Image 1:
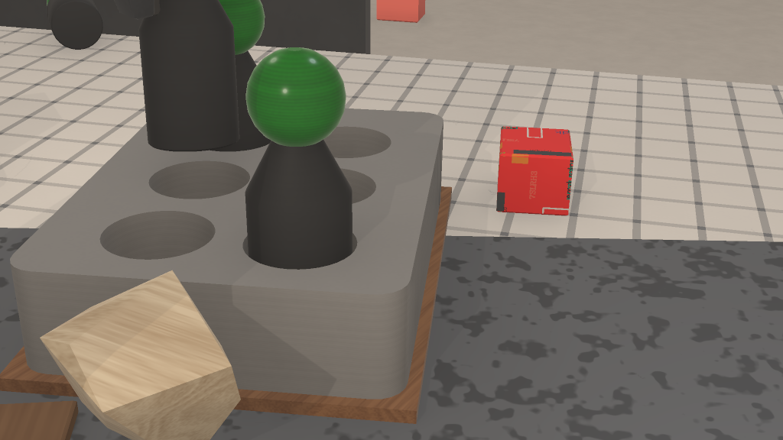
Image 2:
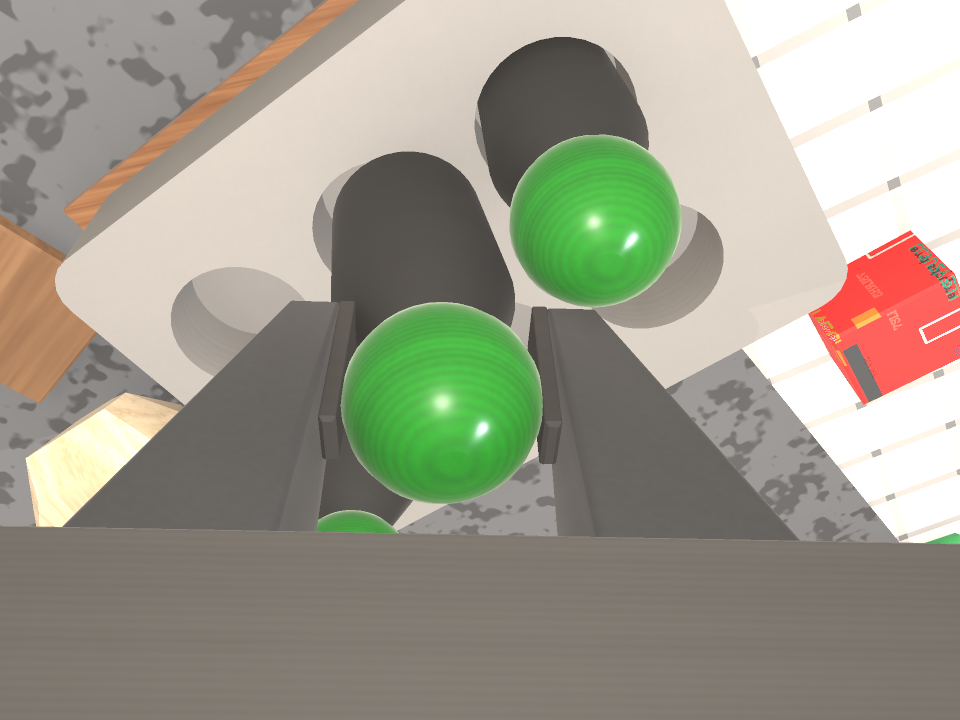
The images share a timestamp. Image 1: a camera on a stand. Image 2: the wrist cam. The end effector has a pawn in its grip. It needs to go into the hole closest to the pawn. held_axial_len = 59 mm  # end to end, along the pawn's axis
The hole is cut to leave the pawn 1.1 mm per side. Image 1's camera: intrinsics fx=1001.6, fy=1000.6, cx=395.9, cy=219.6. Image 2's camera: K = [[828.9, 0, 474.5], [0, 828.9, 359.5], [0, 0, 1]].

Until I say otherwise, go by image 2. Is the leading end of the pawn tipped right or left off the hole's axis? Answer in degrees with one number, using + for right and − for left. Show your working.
Leading end at [408, 224]
50 mm back along its center line: [443, 408]
If it were straight, that would be at [404, 449]
The difference has a component of 36.3 px right
At about 9.9 px/mm, that's 36.3 / 9.9 = 3.7 mm
Its tail end leans asin(3.7 / 50) = 4° that way, so its leading end points left
Answer: -4

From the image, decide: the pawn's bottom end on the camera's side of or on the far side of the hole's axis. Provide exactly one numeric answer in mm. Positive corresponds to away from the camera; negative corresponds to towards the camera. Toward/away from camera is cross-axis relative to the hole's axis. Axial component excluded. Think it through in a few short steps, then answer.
Image 2: leading end at [408, 224], hole at [389, 232]
Image 1: leading end at [194, 141], hole at [199, 179]
Let g be the gap along the axis, d the offset away from image 2's camera, and s the offset to the right in image 2
s ≈ 2.8 mm
In image 2 it looks -1.4 mm out along the axis: 0.47 g + 0.88 d - 0.02 s = -1.4
In image 1 it looks 9.5 mm out along the axis: 0.93 g - 0.32 d + 0.21 s = 9.5
Solving: g = 7.7 mm, d = -5.6 mm
Answer: -5.6

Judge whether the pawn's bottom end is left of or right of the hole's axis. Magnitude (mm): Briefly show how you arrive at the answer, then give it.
Leading end at [408, 224], hole at [389, 232]
Gap along the axis ≈ 7.7 mm
Pushed straight in, it lands at [408, 201]
Its miss has a component of 17.8 px right
Scale that way ≈ 6.27 px/mm
Offset = 17.8 / 6.27 = 2.8 mm
Answer: right, 2.8 mm

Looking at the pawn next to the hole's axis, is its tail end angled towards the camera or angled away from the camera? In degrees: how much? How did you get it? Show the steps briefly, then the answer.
Leading end at [408, 224]
50 mm back along its center line: [443, 408]
If it were straight, that would be at [404, 449]
The difference has a component of 39.3 px towards the camera
At about 7.48 px/mm, that's 39.3 / 7.48 = 5.3 mm
Its tail end leans asin(5.3 / 50) = 6° that way, so its leading end points away from the camera
Answer: towards, 6°
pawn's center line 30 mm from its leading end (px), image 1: [185, 20]
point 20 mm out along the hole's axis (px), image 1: [194, 102]
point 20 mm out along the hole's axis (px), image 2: [386, 298]
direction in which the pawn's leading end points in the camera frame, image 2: [-0.14, -0.51, 0.85]
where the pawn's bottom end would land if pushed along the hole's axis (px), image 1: [196, 169]
